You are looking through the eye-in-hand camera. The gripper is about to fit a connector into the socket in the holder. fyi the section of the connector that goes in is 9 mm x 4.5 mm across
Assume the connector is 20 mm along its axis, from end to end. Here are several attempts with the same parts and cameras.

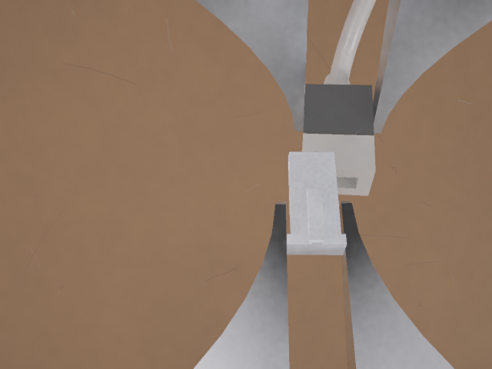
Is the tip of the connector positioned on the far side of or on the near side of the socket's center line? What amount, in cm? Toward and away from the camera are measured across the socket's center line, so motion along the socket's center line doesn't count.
1.10 cm to the near side
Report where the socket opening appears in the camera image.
(336, 182)

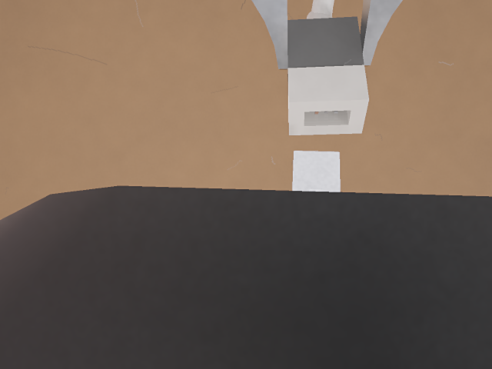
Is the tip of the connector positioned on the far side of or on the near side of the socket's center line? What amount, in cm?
0.23 cm to the far side
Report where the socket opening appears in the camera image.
(326, 118)

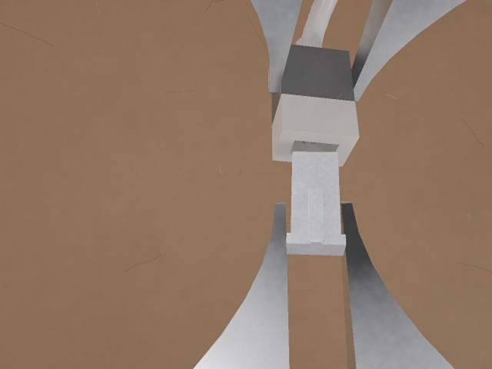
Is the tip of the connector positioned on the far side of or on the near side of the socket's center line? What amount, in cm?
0.00 cm
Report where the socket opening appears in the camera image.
(313, 149)
